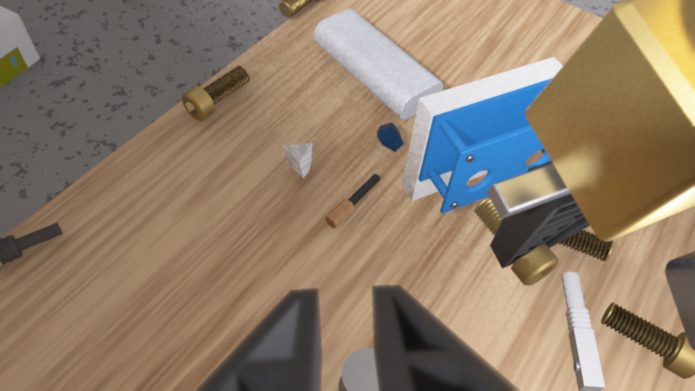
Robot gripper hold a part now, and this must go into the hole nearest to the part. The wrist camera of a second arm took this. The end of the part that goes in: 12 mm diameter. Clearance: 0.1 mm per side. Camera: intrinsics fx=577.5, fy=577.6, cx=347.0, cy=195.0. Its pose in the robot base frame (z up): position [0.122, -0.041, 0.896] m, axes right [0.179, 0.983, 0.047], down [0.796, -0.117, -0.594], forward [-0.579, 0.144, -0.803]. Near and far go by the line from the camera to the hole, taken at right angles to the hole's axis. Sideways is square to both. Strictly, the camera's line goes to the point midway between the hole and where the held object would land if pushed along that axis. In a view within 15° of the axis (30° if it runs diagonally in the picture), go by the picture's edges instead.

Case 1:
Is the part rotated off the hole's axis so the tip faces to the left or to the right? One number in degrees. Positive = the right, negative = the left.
-3.8
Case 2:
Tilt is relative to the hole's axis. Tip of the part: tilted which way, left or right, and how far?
3.8° to the left
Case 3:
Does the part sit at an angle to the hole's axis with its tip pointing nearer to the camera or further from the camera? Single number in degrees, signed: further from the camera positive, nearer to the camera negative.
-4.8
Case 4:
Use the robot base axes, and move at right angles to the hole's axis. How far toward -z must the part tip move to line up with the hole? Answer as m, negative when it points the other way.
-0.0010
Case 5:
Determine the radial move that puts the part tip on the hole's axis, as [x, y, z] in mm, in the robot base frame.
[-1.2, 4.6, 1.0]
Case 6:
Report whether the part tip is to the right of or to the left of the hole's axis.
left
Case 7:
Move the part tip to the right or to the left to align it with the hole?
right
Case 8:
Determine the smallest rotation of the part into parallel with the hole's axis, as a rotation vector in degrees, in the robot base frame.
[1, -2, -6]
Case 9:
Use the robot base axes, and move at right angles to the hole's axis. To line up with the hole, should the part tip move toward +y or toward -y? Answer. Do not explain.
+y
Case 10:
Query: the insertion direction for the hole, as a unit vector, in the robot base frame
[-0.97, -0.25, 0.00]
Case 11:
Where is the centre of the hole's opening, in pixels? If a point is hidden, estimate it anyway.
(478, 181)
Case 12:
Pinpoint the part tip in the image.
(483, 204)
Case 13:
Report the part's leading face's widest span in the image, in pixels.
25
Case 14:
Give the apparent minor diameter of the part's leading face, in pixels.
8
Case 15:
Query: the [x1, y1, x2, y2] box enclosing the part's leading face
[473, 195, 494, 212]
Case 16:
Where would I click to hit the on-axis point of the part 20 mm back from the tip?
(511, 236)
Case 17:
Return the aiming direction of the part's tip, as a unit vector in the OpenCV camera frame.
[-0.51, -0.73, 0.46]
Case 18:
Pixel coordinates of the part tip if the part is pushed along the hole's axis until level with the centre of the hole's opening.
(470, 185)
